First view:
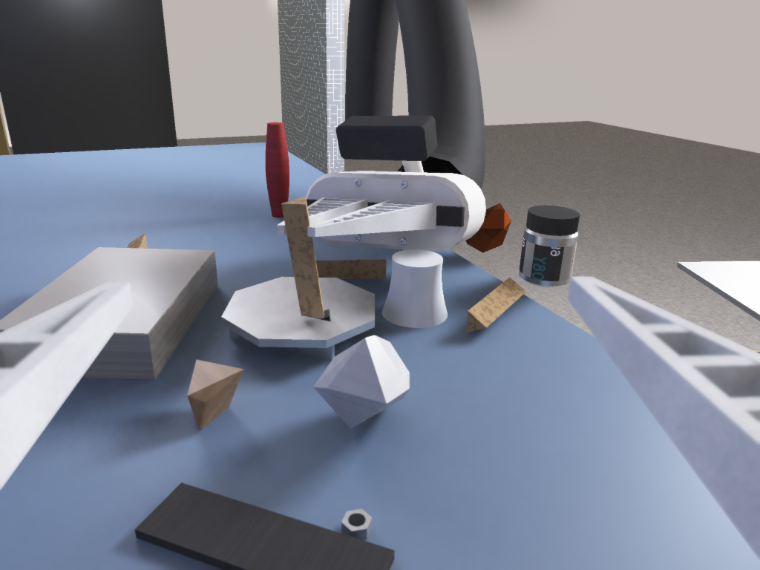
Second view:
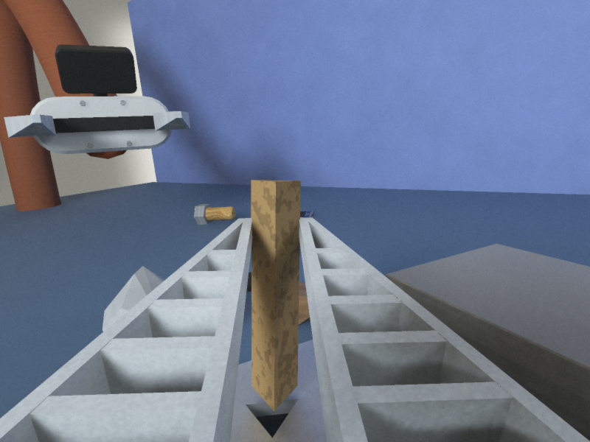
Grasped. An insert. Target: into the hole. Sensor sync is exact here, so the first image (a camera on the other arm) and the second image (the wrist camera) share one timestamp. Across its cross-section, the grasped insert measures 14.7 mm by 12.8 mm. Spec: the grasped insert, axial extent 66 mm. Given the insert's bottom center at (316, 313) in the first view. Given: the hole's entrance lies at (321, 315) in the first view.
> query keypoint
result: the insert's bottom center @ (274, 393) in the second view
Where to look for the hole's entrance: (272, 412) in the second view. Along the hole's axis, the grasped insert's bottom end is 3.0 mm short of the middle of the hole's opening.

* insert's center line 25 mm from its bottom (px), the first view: (309, 273)
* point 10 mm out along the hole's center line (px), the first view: (321, 299)
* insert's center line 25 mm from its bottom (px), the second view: (275, 316)
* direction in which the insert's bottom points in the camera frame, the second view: [-0.01, 0.99, 0.14]
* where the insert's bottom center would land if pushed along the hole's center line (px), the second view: (275, 402)
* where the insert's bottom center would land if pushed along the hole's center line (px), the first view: (316, 318)

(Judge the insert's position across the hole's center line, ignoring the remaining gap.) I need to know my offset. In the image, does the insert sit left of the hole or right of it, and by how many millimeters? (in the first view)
Left of it, 3 mm

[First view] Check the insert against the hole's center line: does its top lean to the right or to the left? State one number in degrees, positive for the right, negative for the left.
-7.3

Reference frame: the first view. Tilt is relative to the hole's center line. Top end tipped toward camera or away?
toward

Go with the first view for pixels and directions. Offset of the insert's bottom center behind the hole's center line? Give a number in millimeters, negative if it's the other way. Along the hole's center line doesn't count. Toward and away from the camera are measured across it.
-3

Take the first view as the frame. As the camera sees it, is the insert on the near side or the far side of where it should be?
the near side

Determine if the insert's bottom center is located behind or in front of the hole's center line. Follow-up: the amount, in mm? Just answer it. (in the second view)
behind, 4 mm
